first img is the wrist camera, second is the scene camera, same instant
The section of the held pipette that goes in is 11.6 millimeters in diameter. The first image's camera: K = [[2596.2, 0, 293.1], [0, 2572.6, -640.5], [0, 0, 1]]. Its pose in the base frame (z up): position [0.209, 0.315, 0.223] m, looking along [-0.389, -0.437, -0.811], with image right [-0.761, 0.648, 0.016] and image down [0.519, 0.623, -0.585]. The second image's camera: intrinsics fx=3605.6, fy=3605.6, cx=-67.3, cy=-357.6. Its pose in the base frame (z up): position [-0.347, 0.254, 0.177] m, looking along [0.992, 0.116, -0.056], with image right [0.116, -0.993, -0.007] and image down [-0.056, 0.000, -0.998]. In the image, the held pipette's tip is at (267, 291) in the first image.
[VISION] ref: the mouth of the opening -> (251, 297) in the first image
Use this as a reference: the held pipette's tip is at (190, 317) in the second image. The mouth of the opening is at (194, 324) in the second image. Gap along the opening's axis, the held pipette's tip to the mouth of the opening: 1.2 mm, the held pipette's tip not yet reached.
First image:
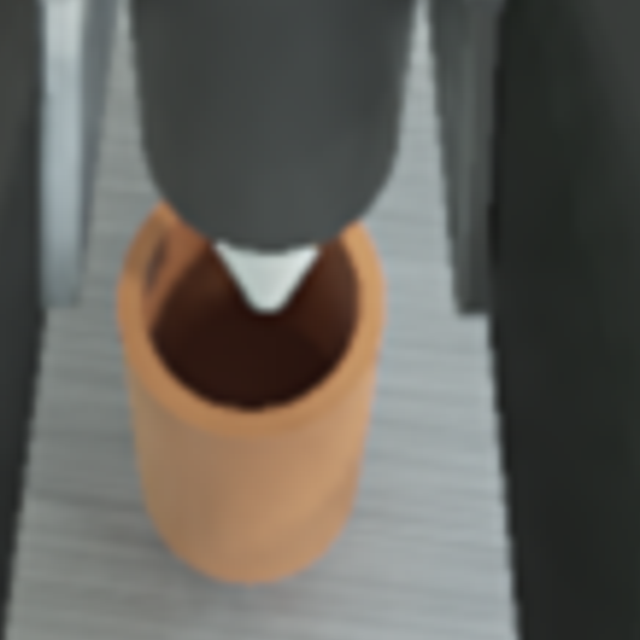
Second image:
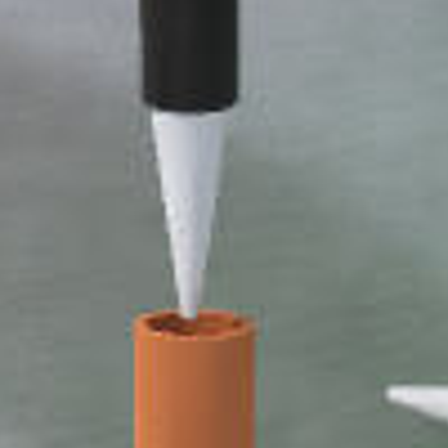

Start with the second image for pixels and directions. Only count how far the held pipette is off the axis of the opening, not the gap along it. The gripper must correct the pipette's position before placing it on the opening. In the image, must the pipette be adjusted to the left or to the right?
To the right
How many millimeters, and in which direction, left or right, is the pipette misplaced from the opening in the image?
0.6 mm, left
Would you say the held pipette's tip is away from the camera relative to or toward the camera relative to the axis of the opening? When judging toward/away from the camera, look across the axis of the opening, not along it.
toward
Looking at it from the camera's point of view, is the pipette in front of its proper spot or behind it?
front
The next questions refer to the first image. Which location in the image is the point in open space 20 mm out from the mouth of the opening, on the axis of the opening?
(252, 202)
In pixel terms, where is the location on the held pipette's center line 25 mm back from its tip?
(269, 167)
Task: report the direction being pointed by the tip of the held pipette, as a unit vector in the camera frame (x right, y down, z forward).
[-0.01, 0.58, 0.81]
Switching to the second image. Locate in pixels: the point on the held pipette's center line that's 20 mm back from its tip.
(189, 182)
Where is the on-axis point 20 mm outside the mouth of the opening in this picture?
(194, 189)
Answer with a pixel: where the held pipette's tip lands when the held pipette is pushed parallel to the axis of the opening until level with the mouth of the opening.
(190, 325)
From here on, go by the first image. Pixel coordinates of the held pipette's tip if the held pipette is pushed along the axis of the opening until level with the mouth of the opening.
(267, 296)
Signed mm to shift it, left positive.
1.0 mm
